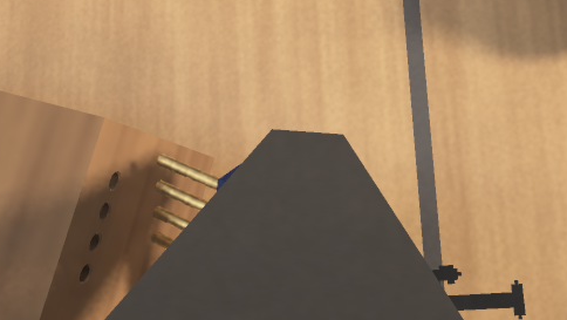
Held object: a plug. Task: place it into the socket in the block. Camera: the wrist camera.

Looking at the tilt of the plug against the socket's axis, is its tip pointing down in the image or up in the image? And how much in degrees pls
Up, 7 degrees

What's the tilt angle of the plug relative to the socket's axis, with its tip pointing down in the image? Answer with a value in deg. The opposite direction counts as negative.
-7

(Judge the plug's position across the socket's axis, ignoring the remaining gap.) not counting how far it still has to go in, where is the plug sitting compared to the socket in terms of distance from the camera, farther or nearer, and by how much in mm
farther, 3.3 mm

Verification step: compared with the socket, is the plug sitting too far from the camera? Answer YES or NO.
YES

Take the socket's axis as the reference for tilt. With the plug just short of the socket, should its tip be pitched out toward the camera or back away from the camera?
Out toward the camera

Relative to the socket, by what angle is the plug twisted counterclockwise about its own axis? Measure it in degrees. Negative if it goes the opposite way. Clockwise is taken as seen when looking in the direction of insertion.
33

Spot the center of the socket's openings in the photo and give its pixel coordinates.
(100, 227)

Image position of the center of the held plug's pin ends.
(157, 198)

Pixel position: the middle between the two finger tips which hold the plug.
(300, 230)

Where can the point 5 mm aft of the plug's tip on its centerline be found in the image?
(192, 214)

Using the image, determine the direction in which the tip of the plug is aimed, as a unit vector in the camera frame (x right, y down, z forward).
[-0.87, -0.28, 0.40]

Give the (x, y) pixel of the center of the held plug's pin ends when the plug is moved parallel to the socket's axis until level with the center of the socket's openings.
(128, 190)

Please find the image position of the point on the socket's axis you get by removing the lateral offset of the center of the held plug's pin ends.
(131, 236)
